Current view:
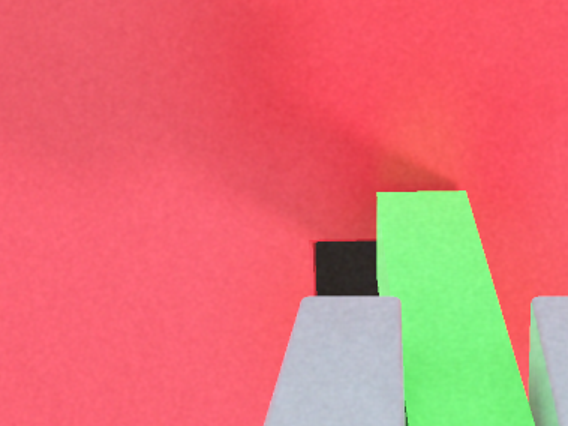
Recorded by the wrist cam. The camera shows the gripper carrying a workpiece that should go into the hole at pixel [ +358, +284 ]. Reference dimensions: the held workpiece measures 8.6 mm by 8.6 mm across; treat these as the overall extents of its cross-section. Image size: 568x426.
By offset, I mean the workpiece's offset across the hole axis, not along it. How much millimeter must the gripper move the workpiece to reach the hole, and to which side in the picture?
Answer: 6.2 mm to the left

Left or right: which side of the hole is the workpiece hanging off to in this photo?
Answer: right

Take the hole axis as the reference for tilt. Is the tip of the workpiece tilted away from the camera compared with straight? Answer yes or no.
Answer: no

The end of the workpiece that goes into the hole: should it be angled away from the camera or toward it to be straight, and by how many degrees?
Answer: Away from the camera, 4°

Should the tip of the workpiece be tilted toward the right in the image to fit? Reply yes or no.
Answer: yes

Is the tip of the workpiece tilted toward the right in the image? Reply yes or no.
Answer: no

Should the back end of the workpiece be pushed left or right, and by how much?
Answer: Left, 3°

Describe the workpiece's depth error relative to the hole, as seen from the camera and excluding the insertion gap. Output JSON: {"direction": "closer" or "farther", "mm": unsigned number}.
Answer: {"direction": "closer", "mm": 5.7}

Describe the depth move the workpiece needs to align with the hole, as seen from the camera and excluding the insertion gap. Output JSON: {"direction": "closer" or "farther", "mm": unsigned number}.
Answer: {"direction": "farther", "mm": 5.7}

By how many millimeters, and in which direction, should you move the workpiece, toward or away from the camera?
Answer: 5.7 mm away from the camera
